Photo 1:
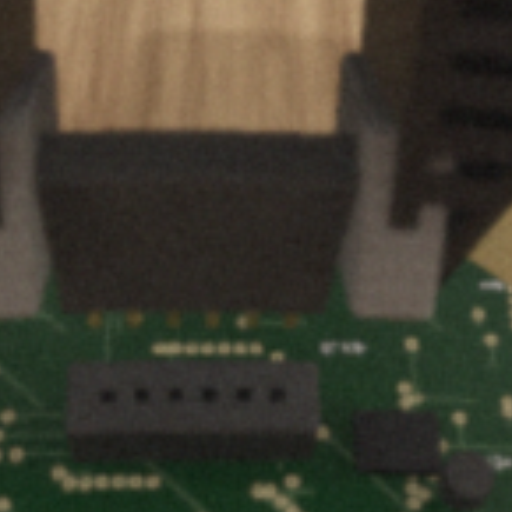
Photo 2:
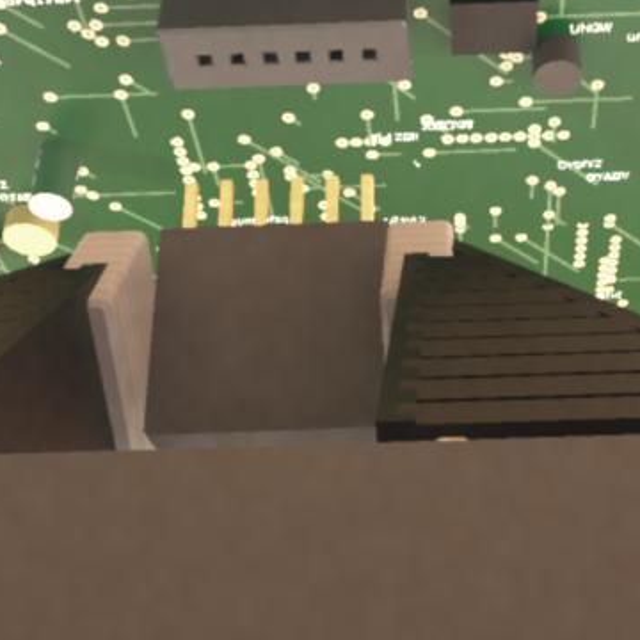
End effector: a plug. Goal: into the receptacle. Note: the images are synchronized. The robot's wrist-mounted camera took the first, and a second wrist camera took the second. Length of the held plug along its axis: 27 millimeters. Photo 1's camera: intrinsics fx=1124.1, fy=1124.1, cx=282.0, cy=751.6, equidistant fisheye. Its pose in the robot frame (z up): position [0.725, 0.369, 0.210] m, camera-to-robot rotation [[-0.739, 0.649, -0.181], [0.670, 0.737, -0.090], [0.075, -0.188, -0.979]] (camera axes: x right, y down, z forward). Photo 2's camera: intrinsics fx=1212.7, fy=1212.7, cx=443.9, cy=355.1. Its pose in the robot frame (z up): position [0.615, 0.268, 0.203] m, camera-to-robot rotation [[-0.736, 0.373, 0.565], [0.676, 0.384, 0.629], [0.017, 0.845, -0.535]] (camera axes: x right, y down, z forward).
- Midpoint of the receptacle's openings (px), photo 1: [192, 393]
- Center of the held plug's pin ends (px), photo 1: [193, 320]
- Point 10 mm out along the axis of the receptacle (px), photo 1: [192, 343]
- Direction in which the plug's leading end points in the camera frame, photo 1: [-0.08, 0.06, 0.99]
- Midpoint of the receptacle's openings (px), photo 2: [286, 58]
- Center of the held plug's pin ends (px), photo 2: [280, 181]
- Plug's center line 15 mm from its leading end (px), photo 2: [275, 315]
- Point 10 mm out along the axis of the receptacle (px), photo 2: [281, 129]
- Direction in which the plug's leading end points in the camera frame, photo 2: [-0.03, -0.91, 0.42]
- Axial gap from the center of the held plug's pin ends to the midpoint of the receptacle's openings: 15.9 mm
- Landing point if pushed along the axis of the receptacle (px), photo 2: [288, 66]
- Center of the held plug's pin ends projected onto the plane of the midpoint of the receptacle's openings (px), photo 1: [192, 403]
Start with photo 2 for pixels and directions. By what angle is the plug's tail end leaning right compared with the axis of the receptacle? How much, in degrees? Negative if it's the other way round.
2
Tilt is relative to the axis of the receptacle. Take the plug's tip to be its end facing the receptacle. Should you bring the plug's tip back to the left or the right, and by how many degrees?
The right, 2°
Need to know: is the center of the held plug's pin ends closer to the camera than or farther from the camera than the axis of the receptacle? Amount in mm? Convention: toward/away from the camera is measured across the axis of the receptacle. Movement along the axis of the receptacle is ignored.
1.2 mm farther
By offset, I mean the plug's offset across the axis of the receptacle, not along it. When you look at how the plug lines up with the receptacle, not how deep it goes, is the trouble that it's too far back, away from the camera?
Yes
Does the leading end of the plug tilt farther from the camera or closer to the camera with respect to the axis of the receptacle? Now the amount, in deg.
7° closer
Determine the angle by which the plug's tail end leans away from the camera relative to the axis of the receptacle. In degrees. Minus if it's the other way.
7
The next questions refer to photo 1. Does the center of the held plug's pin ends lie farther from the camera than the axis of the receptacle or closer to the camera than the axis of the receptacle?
Closer
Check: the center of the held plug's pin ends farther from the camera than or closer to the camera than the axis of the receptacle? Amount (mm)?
1.2 mm closer
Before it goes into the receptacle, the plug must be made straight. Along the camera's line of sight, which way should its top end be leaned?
Away from the camera
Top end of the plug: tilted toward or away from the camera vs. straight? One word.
toward
